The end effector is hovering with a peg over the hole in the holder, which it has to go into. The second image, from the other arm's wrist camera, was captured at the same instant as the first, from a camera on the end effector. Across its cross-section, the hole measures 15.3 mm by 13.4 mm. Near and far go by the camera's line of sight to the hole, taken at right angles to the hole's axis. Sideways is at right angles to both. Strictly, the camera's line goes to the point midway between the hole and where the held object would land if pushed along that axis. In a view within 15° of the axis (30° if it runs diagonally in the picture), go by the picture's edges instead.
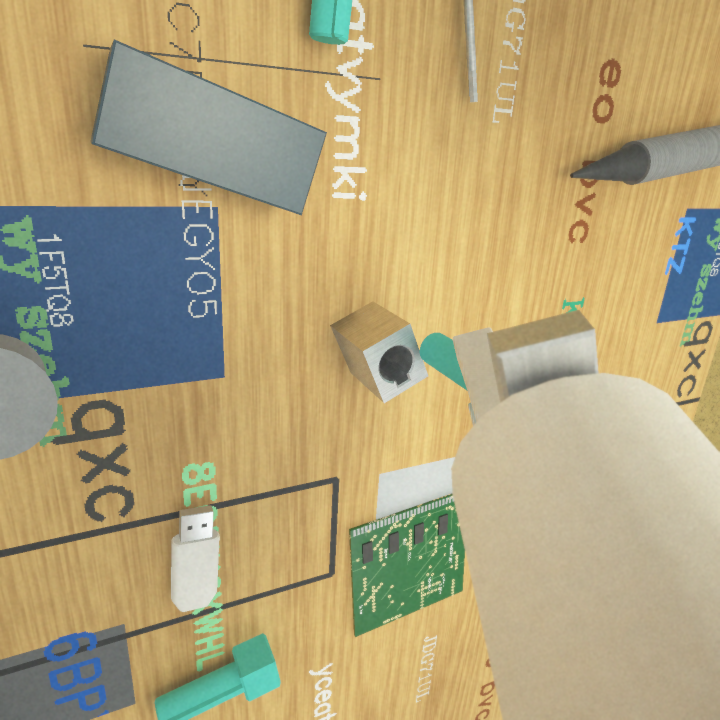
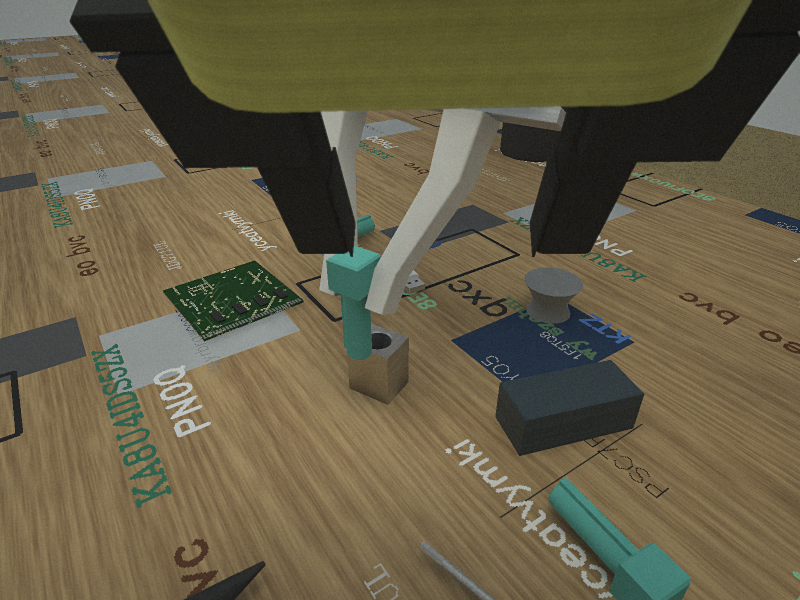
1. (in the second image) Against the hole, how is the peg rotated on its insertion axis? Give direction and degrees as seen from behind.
Clockwise 3°
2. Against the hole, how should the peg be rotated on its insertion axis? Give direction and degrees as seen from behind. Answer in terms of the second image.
Anticlockwise 3°
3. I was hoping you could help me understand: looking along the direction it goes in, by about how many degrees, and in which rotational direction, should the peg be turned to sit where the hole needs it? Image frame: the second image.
3° counterclockwise
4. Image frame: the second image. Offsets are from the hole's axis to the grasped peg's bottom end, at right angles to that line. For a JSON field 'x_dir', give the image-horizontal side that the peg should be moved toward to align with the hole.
right
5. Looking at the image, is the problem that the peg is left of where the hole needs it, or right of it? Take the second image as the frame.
It's left of it.
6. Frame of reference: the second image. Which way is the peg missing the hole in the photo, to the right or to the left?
It's missing it to the left.
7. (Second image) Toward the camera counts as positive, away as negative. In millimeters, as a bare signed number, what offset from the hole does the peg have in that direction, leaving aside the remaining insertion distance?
11.3
